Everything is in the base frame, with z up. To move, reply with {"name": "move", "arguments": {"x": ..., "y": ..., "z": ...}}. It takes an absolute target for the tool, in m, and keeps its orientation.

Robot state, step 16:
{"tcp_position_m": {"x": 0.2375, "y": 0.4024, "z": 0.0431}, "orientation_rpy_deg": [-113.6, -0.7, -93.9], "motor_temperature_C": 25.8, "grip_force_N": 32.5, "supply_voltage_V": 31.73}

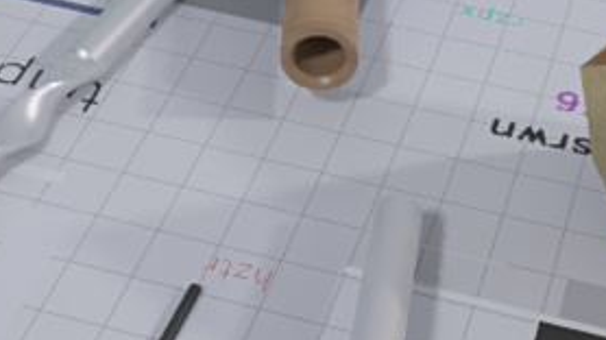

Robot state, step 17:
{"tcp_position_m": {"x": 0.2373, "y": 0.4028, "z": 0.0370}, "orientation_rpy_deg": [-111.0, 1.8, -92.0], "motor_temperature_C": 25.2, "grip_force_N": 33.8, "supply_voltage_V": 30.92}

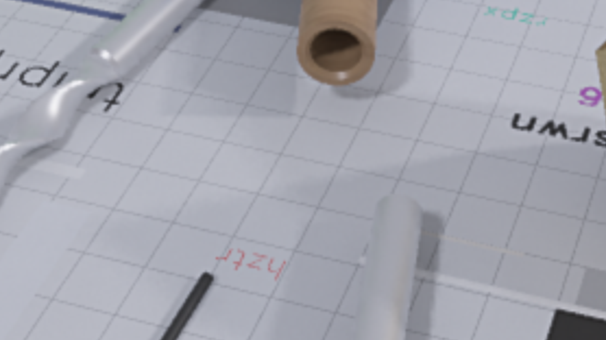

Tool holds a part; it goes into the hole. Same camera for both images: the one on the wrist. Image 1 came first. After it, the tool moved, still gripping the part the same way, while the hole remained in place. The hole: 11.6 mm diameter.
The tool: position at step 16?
{"x": 0.2375, "y": 0.4024, "z": 0.0431}
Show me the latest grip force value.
33.8 N
